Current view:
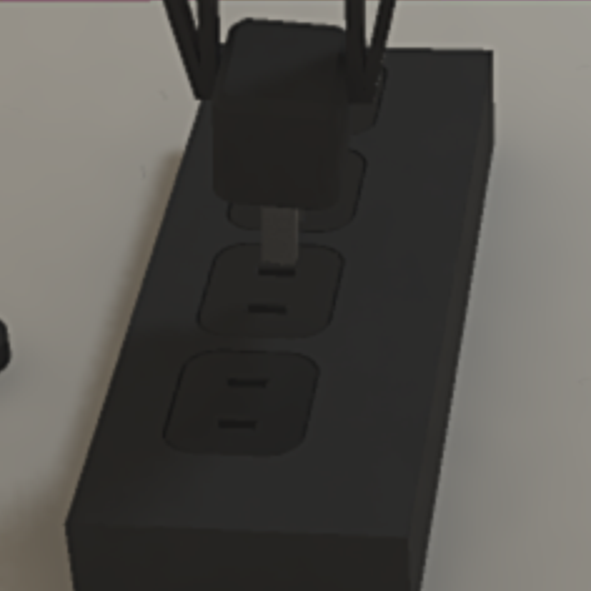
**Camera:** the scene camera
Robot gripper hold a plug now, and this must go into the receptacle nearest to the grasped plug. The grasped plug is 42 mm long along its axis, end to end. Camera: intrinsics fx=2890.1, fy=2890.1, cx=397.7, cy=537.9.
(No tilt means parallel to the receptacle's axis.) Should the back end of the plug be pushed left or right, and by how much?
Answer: Left, 3°
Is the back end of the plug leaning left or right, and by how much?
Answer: Right, 3°
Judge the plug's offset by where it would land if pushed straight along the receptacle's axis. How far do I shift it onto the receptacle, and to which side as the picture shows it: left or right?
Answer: 3 mm to the left
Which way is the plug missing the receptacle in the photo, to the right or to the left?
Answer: It's missing it to the right.
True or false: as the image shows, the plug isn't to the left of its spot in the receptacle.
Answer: True
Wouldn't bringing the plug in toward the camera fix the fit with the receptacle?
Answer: No
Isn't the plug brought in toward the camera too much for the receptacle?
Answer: Yes
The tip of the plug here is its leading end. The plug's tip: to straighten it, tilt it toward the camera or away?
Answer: Toward, by 7°.
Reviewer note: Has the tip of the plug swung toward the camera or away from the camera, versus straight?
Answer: The tip has swung 7° away from the camera.
